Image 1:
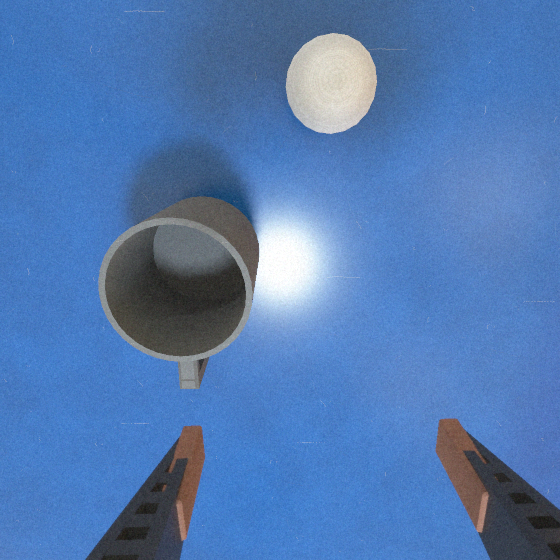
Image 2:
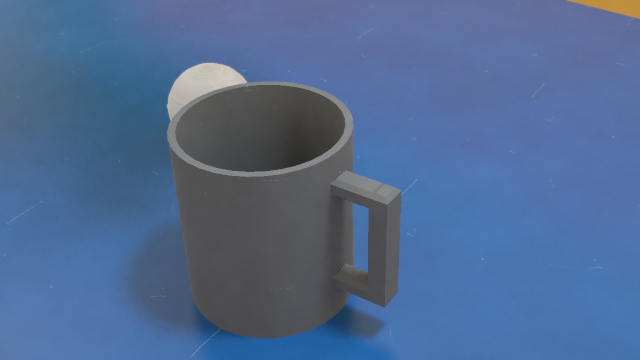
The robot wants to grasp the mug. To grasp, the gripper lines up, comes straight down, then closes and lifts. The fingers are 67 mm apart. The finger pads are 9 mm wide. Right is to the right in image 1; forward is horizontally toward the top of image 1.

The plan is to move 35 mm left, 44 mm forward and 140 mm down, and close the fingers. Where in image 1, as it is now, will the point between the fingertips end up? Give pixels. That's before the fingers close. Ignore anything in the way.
[238, 210]

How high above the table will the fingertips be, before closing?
60 mm

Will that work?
No

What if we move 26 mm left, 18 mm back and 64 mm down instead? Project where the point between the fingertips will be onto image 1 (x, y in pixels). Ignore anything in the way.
[247, 374]

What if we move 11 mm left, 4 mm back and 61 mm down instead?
[281, 349]

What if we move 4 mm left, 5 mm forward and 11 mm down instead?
[303, 398]
